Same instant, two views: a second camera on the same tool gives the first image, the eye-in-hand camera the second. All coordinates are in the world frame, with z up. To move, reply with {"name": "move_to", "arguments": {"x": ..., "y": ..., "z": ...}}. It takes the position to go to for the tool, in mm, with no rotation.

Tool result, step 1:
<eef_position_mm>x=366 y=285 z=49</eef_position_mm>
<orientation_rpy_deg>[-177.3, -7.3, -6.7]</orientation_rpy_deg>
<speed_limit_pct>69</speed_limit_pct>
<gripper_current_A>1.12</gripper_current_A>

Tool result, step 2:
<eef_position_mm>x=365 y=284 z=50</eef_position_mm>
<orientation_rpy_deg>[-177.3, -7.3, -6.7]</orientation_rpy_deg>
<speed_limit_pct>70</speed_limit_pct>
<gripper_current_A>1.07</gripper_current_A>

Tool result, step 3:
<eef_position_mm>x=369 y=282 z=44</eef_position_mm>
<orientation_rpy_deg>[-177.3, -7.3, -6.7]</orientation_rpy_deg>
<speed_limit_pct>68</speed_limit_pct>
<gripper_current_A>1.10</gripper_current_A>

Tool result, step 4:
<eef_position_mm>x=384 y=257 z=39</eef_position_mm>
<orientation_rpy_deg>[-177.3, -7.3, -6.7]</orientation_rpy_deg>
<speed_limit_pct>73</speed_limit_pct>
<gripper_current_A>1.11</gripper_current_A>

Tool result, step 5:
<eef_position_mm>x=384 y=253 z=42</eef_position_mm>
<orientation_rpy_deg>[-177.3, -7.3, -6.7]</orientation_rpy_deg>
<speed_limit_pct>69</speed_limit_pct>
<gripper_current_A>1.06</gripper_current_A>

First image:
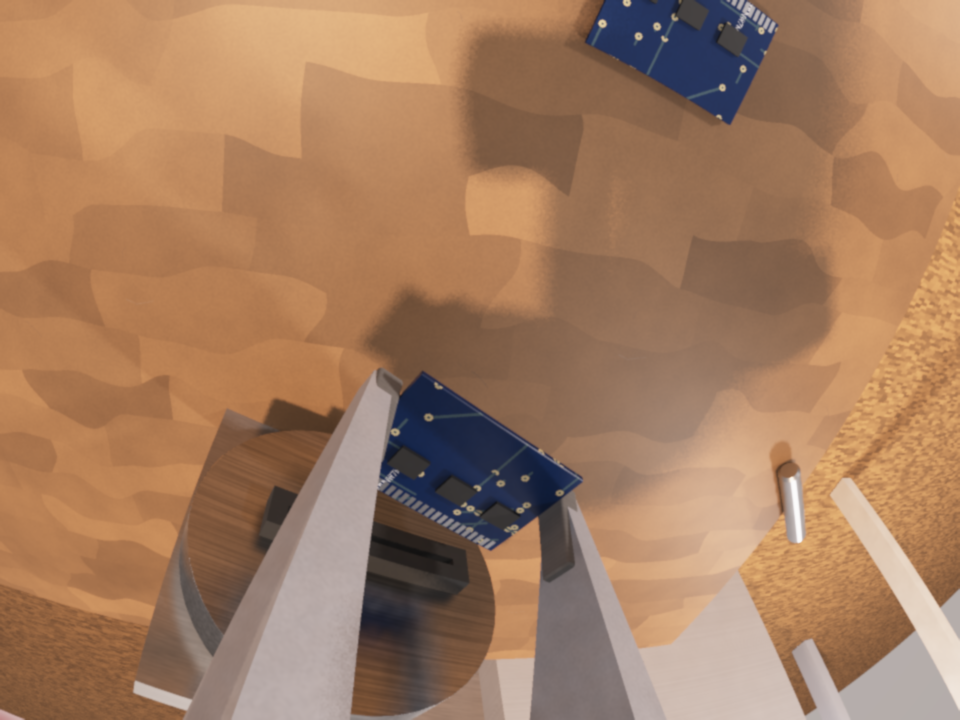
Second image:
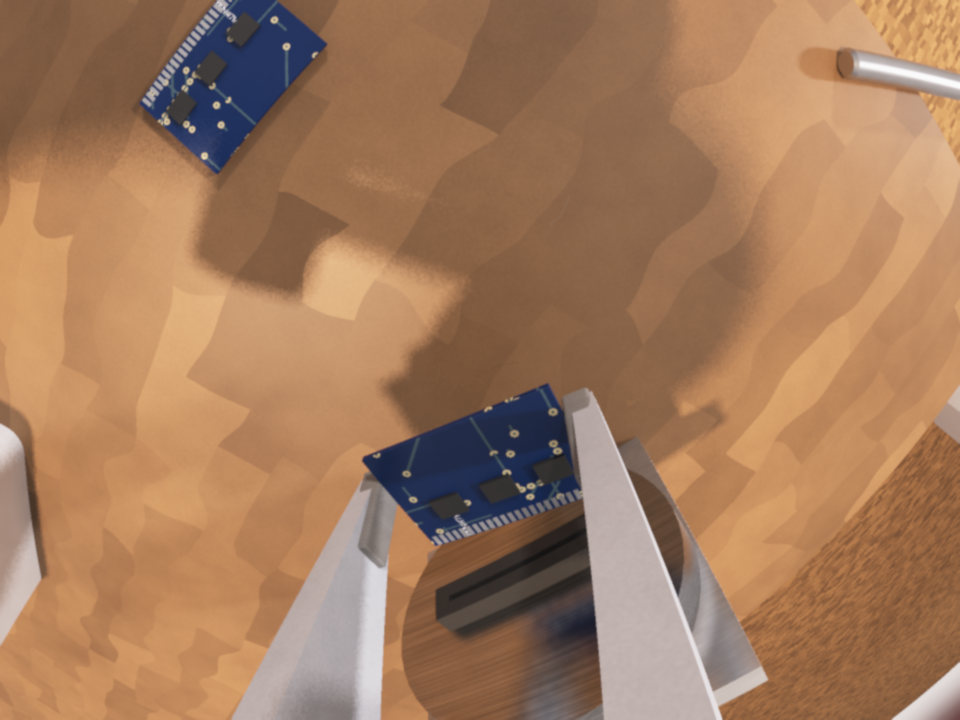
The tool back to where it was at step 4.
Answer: {"name": "move_to", "arguments": {"x": 384, "y": 257, "z": 39}}

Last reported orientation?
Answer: [-177.3, -7.3, -6.7]
